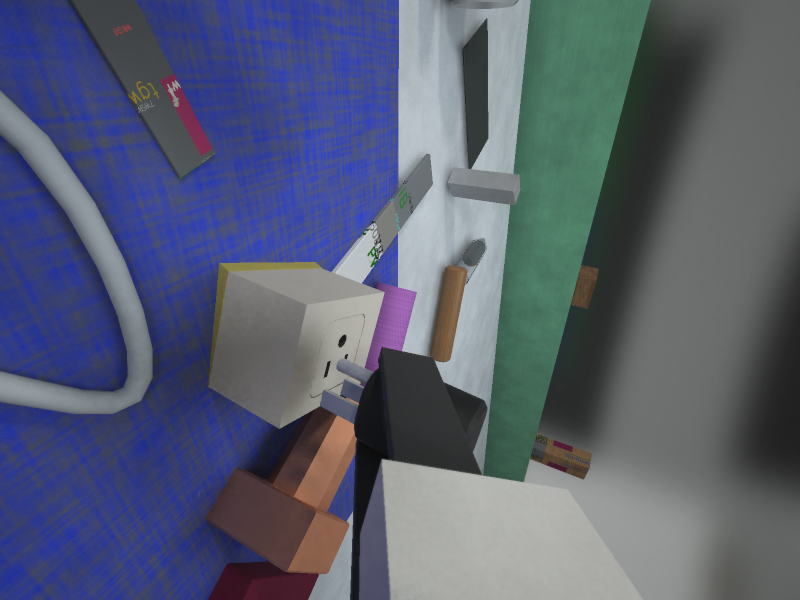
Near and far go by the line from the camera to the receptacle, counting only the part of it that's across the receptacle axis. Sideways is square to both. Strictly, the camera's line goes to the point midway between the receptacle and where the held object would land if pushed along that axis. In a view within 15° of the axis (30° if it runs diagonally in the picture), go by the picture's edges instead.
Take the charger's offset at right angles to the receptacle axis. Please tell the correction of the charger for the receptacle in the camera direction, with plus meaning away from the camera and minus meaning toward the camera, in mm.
+16 mm

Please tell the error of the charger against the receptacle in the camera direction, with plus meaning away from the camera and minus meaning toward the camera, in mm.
-16 mm

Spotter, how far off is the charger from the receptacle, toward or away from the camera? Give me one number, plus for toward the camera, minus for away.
+16 mm

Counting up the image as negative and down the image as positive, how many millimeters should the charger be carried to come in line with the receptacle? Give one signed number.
-9 mm

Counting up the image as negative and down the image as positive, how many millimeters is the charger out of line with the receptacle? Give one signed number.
+9 mm
